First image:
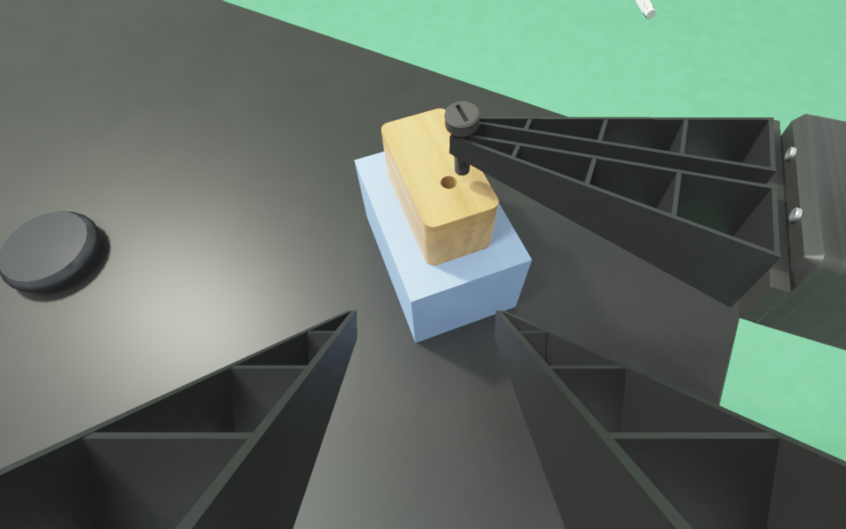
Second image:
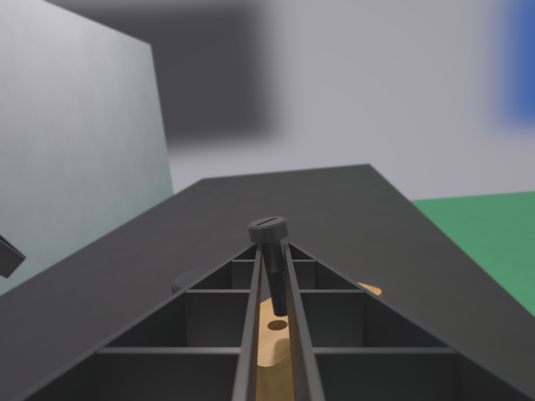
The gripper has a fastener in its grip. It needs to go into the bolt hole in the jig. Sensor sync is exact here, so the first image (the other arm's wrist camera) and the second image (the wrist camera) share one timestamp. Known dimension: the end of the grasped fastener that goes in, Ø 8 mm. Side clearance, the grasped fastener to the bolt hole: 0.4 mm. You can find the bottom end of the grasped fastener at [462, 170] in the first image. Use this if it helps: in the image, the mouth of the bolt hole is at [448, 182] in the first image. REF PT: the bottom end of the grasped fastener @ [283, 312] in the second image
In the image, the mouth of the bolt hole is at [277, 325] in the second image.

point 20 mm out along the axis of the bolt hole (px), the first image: [449, 154]
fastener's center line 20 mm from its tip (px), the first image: [462, 142]
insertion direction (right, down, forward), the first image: [0.03, 0.50, 0.86]
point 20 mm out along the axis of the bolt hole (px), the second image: [272, 280]
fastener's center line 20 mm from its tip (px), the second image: [274, 265]
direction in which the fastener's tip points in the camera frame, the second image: [0.17, 0.97, 0.18]
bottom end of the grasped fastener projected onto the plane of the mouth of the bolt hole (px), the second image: [285, 331]
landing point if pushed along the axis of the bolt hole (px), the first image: [461, 181]
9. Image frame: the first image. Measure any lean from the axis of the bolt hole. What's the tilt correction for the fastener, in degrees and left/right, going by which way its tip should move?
3° left
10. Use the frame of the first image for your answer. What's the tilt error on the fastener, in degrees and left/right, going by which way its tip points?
3° right
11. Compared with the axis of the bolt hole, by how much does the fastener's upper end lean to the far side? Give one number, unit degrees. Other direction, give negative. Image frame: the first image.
-3
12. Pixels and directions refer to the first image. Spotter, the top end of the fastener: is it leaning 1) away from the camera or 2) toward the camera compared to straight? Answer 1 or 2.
2
